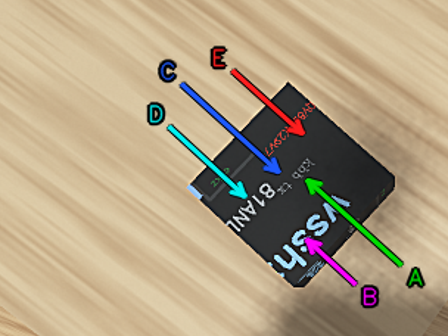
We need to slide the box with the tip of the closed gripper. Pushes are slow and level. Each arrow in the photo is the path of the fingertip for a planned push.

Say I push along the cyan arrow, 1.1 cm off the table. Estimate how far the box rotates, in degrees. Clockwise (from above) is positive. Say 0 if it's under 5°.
-32
